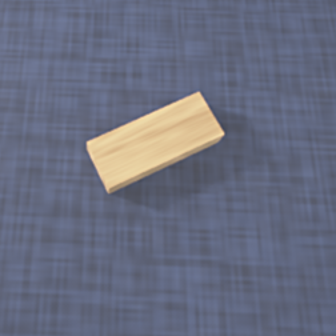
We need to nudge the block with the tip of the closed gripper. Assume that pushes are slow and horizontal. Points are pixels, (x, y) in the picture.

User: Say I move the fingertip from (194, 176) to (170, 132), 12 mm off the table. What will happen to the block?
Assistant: It slides, and turns counterclockwise by about 30° (seen from above).
